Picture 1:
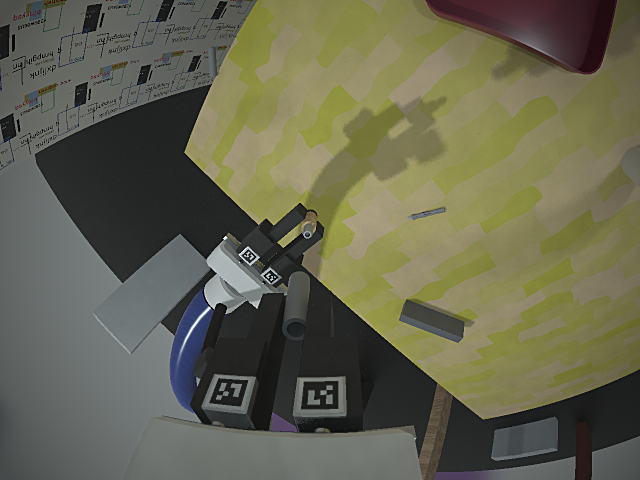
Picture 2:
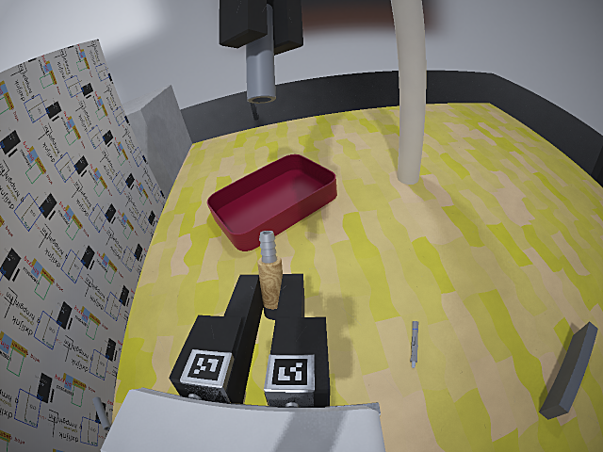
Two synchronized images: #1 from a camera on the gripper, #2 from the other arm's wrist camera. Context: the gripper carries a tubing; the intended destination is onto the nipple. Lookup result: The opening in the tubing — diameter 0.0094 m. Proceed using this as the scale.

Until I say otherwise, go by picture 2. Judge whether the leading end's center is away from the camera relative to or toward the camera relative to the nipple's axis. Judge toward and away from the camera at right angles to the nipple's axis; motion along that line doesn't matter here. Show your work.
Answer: Picture 2: leading end at x=261, y=100, nipple at x=266, y=232
Picture 1: leading end at x=299, y=280, nipple at x=307, y=234
Let g be the gap along the axis, d the offset away from picture 2's camera, and s the offset to the right in picture 2
s ≈ 1.8 mm
In picture 2 it looks 63.8 mm out along the axis: 0.95 g + 0.32 d = 63.8
In picture 1 it looks 30.5 mm out along the axis: 0.38 g - 0.82 d + 0.43 s = 30.5
Solving: g = 68.7 mm, d = -4.4 mm
=> Toward
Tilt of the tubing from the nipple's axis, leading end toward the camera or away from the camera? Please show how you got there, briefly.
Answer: If it were straight, the tubing would be seen about 100° from end-on
It's seen about 105° from end-on
Its tail end leans 105 - 100 = 5° away from the camera, so its leading end points toward the camera
=> Toward
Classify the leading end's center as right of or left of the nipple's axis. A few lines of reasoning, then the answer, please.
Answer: Leading end at x=261, y=100, nipple at x=266, y=232
Gap along the axis ≈ 68.7 mm
Pushed straight on, it lands at x=270, y=234
Its miss has a component of 3.4 px right
Scale that way ≈ 1.88 px/mm
Offset = 3.4 / 1.88 = 1.8 mm
=> Right
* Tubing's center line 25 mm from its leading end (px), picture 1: x=298, y=300
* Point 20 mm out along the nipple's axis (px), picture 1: x=306, y=244
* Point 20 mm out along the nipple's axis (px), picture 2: x=263, y=196
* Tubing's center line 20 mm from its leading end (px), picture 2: x=260, y=63
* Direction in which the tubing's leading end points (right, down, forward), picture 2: [0.06, 0.97, 0.22]
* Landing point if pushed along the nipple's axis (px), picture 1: x=306, y=239
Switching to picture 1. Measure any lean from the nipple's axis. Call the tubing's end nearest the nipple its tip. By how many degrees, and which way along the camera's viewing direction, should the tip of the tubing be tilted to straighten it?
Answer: 5° toward the camera
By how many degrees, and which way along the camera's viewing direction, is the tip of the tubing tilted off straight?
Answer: 5° away from the camera
